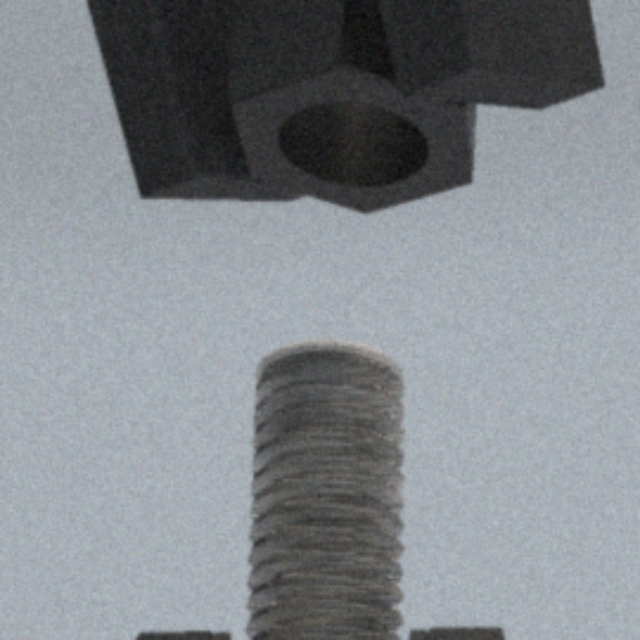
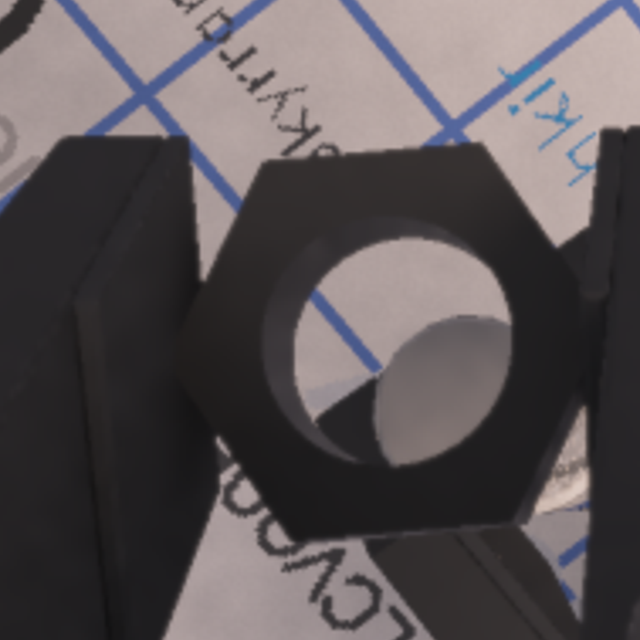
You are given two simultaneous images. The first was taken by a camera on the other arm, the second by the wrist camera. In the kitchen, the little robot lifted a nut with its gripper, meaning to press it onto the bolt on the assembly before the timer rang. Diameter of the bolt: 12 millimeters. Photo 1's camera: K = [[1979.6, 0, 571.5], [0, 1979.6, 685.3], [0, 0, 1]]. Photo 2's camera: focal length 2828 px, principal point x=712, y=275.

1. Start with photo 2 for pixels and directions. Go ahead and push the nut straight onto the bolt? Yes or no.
No. Swing the nut's back end 2° to the left, pivoting on its leading end. Shift the nut 2.4 mm toward the bottom of the picture. Then guide it straight on.
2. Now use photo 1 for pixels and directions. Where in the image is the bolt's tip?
x=330, y=371
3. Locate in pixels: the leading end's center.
x=353, y=146
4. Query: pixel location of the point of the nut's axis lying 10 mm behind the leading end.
x=361, y=42
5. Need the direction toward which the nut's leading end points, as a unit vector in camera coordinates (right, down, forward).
[-0.03, 0.95, -0.30]
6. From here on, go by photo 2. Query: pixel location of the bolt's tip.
x=468, y=410
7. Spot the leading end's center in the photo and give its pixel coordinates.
x=410, y=355
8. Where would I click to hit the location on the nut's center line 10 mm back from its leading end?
x=387, y=340
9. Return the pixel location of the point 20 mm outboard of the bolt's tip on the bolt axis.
x=418, y=401
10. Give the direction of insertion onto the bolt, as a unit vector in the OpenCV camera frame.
[0.05, 0.07, 1.00]
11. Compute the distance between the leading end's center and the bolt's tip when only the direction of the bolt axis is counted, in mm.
21.6
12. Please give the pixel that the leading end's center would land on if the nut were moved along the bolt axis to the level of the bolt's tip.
x=465, y=370
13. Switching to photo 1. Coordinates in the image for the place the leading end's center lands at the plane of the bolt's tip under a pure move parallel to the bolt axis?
x=349, y=383
